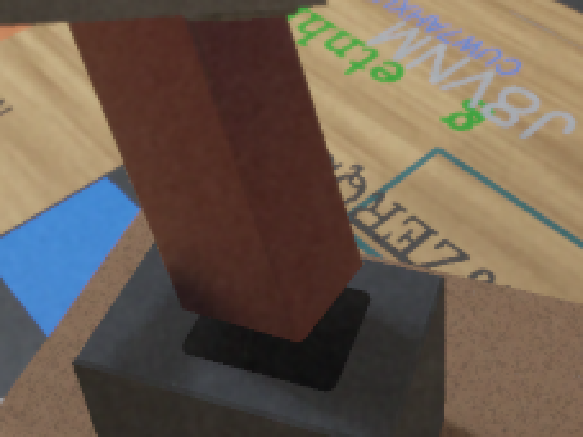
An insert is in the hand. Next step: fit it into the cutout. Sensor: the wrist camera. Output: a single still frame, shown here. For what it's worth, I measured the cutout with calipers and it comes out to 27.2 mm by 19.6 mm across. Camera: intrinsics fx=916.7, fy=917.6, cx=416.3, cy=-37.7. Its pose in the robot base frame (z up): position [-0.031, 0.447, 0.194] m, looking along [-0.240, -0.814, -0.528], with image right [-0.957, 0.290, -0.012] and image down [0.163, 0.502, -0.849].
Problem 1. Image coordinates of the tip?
(272, 285)
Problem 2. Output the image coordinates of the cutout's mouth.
(278, 321)
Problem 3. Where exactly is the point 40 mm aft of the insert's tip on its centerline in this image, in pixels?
(197, 72)
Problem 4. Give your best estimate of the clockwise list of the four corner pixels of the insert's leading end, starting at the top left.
(248, 236), (365, 261), (301, 343), (178, 308)
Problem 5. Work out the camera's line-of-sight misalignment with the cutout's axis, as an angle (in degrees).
37.6 degrees
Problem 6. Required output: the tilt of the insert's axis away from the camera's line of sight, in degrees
53.5 degrees
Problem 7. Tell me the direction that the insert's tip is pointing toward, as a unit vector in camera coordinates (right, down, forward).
[0.22, 0.91, 0.35]
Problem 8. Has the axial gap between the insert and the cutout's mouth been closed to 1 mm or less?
No
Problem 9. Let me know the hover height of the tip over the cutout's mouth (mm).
9.8 mm
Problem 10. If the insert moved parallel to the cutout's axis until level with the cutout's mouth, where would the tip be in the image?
(277, 323)
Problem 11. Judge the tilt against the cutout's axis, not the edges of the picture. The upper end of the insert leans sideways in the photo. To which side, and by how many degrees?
Left, 9.2°
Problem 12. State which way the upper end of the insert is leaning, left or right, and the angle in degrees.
Left, 9.2 degrees
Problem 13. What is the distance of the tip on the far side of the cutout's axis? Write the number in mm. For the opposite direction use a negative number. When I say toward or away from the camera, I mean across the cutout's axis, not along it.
-0.3
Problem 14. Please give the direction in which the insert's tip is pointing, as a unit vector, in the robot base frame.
[-0.15, 0.23, -0.96]
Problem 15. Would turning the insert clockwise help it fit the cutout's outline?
No.
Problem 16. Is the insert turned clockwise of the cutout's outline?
Yes.
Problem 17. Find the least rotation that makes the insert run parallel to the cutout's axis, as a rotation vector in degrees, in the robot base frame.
[-14, -9, 0]
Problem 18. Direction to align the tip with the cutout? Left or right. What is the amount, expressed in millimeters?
Right, 0.2 mm
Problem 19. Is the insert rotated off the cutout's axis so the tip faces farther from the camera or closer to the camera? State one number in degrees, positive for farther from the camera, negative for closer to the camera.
-13.3
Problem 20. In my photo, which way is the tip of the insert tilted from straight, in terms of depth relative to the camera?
Toward the camera
